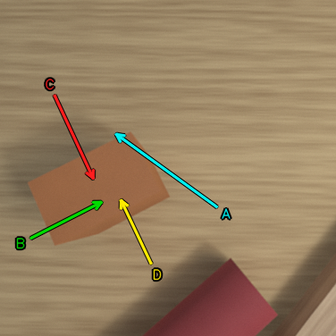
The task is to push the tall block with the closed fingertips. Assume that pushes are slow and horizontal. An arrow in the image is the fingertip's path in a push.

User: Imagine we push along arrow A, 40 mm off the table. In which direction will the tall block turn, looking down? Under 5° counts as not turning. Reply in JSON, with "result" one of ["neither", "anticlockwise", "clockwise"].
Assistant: {"result": "anticlockwise"}
